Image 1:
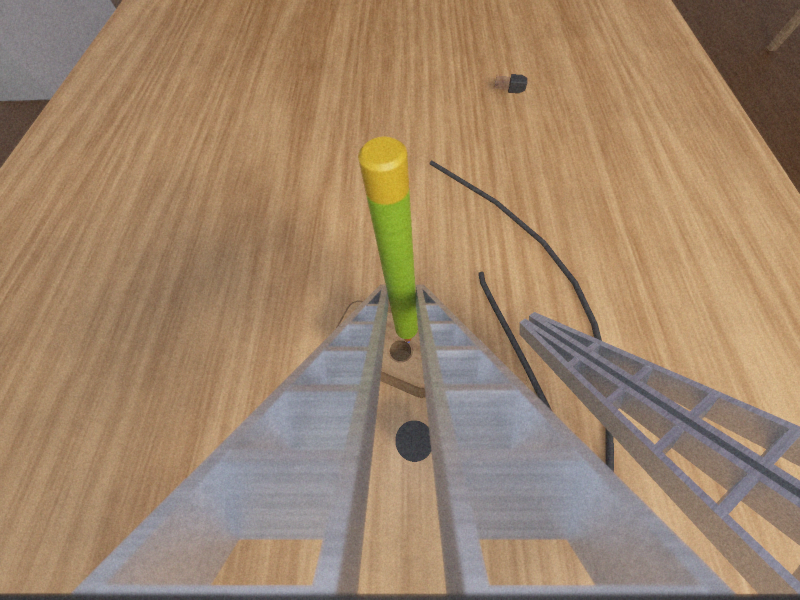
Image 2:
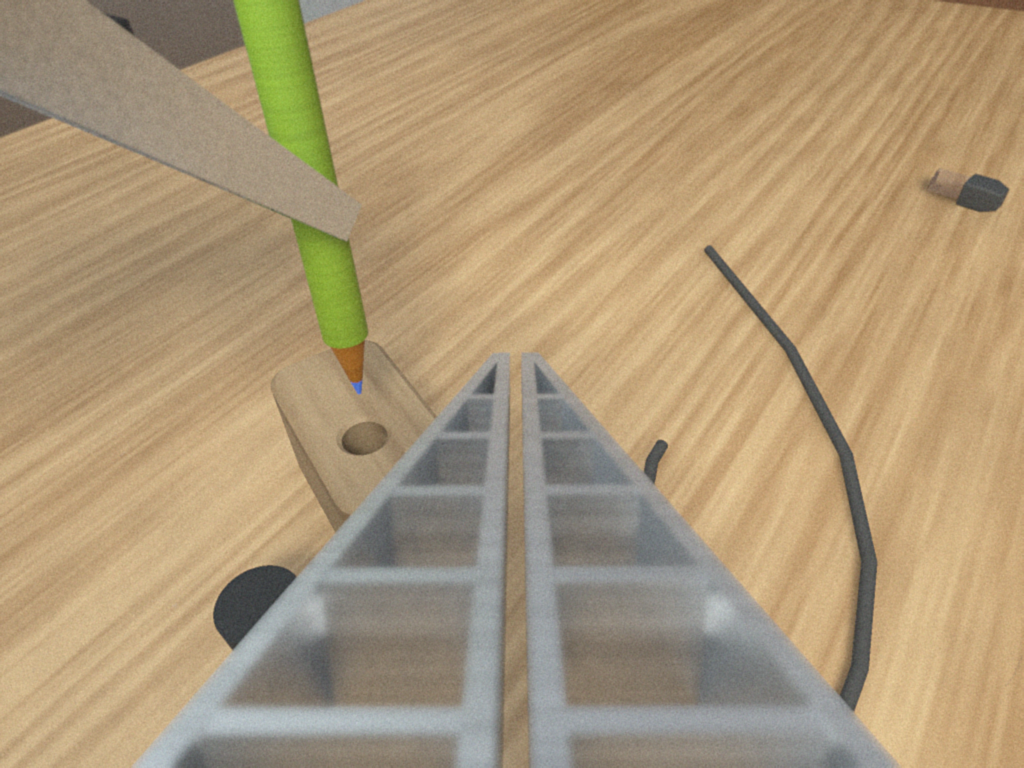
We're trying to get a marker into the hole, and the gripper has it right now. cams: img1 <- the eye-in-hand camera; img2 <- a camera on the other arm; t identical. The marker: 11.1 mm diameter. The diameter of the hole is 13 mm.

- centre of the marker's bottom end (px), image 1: (408, 341)
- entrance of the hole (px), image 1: (400, 349)
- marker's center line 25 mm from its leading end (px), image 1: (405, 323)
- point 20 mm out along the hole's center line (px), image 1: (398, 339)
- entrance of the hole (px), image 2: (363, 434)
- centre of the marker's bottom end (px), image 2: (359, 392)
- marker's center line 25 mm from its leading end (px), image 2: (340, 312)
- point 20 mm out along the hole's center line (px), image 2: (350, 383)
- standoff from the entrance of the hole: 20.6 mm
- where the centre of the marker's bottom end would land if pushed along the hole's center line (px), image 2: (372, 446)
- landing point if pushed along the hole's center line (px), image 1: (409, 352)
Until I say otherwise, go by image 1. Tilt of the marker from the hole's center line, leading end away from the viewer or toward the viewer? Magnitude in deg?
2° toward
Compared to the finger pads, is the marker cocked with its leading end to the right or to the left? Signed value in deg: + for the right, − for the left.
+3
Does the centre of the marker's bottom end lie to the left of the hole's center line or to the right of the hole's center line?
right
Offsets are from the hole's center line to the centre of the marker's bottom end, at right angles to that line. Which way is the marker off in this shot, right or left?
It's off to the right.
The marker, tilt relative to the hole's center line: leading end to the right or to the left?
right
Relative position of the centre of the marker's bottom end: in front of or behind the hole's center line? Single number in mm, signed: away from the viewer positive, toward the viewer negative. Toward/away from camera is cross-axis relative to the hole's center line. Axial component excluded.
-2.4
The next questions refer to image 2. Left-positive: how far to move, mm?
1.7 mm
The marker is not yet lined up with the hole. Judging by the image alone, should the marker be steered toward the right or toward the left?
Toward the left
